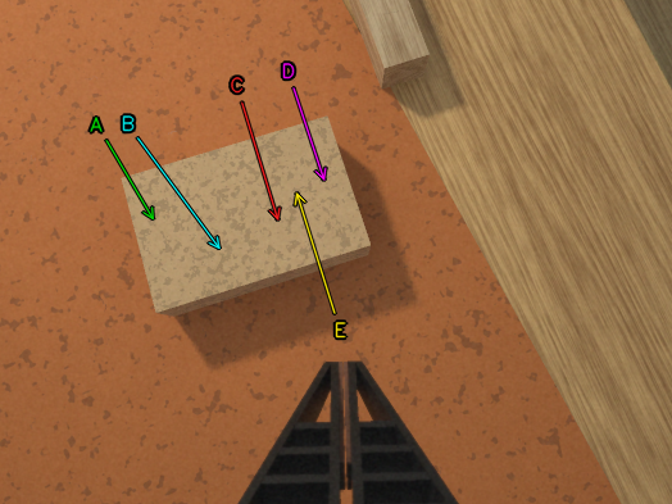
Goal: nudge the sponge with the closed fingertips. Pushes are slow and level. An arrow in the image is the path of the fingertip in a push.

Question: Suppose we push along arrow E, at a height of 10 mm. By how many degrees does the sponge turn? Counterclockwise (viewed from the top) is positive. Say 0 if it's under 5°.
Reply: 30
